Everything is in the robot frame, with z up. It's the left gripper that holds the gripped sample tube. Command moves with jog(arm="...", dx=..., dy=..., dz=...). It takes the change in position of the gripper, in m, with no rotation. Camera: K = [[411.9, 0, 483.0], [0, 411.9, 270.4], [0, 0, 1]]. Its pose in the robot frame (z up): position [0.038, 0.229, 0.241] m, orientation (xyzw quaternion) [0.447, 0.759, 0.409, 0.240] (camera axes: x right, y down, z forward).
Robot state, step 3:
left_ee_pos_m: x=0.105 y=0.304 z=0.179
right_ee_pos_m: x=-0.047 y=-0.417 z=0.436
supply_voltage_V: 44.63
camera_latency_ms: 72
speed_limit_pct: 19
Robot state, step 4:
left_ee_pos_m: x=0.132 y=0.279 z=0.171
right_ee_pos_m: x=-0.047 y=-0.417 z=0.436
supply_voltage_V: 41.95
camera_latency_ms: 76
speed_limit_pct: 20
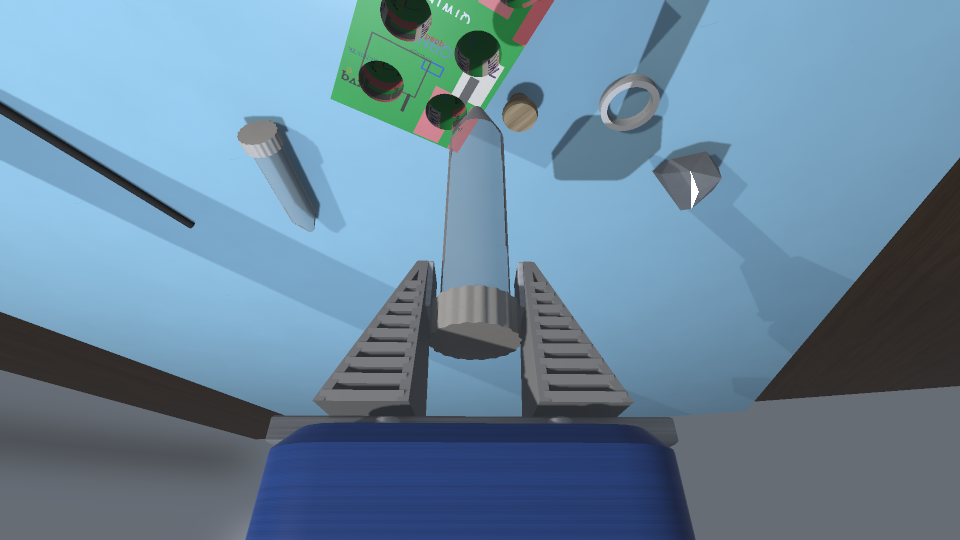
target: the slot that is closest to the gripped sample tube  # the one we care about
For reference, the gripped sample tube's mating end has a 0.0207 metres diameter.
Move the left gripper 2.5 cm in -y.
jog(arm="left", dx=0.000, dy=-0.025, dz=0.000)
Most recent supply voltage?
41.95 V
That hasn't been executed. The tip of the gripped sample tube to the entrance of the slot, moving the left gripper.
jog(arm="left", dx=0.000, dy=0.000, dz=-0.042)
